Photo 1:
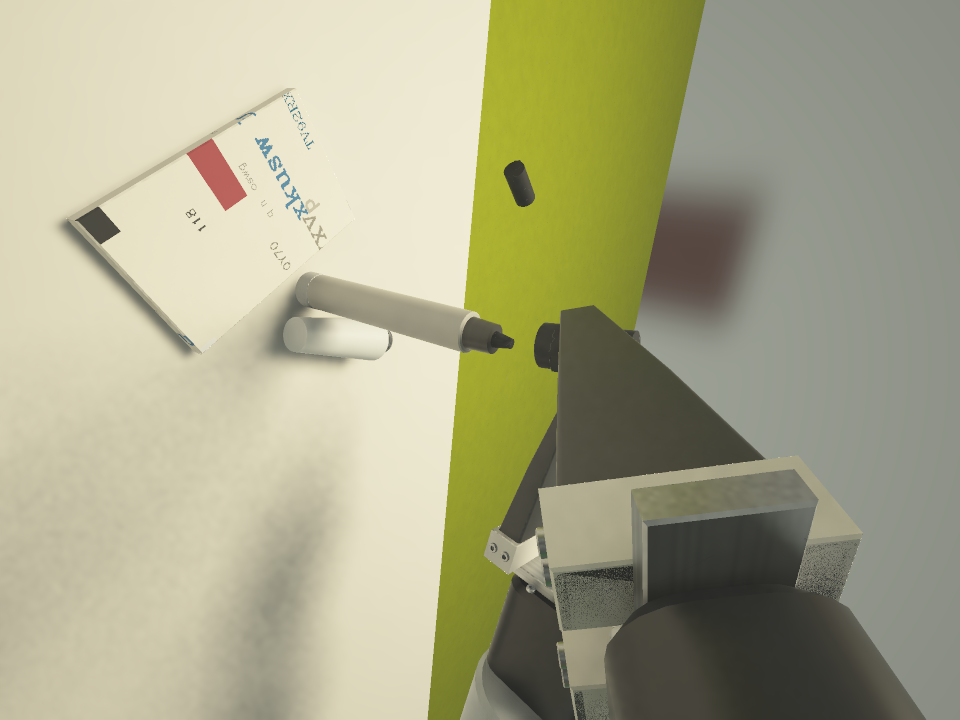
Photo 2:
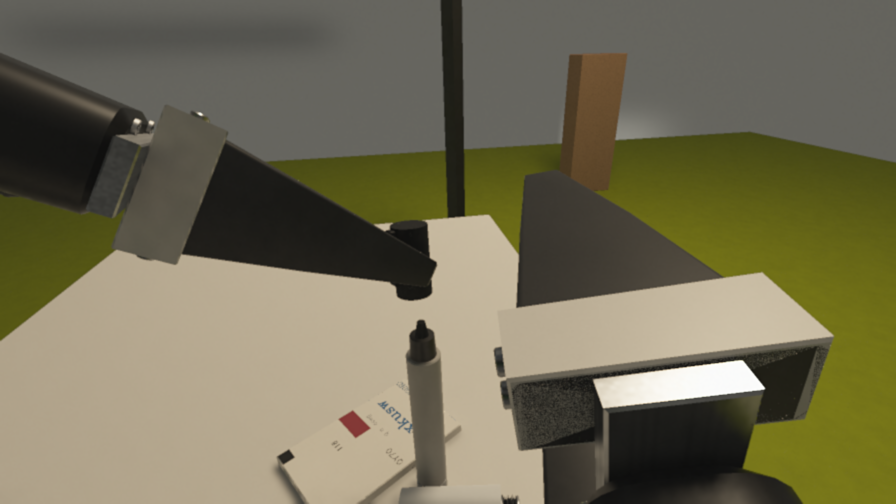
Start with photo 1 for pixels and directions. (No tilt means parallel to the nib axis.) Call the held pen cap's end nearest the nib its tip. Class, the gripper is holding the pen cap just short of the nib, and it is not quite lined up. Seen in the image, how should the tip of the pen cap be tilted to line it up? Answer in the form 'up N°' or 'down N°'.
up 7°
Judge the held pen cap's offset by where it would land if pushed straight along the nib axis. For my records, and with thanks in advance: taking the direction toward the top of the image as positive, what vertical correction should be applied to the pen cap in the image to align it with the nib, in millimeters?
-3 mm
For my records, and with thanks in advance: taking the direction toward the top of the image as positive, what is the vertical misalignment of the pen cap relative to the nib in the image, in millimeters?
+3 mm
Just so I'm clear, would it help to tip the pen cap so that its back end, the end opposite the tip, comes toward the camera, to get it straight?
No
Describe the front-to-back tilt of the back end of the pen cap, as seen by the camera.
Leaning toward the camera
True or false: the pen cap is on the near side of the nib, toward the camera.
True
